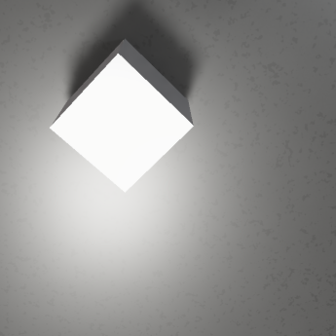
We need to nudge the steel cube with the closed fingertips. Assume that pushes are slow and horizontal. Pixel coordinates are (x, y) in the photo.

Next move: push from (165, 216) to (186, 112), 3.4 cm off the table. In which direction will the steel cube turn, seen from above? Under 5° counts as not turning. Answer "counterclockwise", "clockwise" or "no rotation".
counterclockwise
